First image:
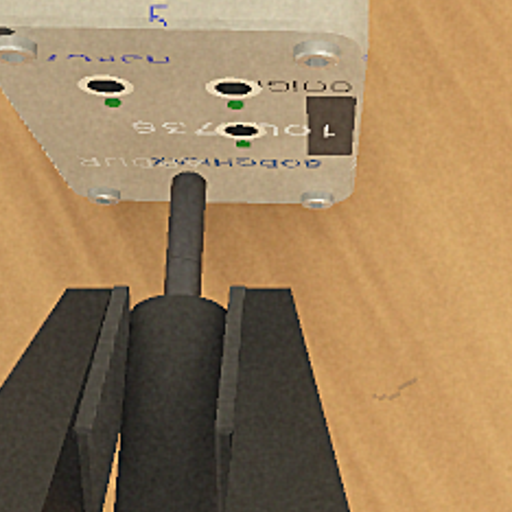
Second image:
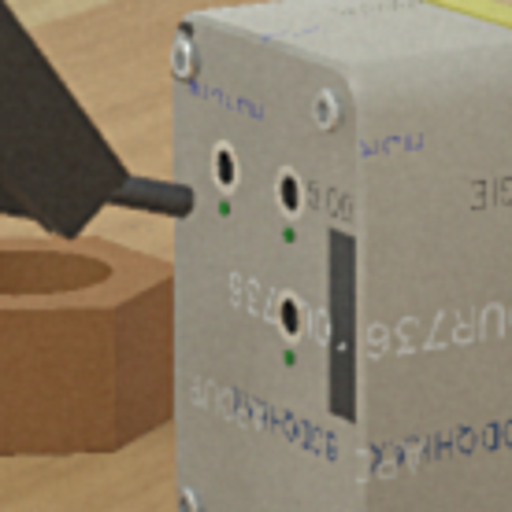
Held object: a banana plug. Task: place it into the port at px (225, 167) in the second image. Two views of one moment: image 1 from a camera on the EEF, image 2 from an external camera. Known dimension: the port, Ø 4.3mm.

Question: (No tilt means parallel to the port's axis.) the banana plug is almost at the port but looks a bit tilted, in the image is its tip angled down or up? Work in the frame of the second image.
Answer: its tip is angled down.
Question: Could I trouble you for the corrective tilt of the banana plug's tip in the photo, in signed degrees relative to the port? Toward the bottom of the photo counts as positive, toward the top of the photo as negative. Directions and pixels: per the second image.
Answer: -16°
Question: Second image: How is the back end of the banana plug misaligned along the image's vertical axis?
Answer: Tilted up
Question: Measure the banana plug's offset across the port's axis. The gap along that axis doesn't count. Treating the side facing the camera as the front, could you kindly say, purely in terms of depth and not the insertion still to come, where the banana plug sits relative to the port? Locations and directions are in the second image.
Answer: In front of it
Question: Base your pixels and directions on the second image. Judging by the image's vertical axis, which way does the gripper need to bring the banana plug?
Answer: Up
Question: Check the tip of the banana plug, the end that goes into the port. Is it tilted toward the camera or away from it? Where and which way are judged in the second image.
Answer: Away from it
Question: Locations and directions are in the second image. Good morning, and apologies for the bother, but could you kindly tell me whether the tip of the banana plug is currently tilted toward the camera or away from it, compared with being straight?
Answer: Away
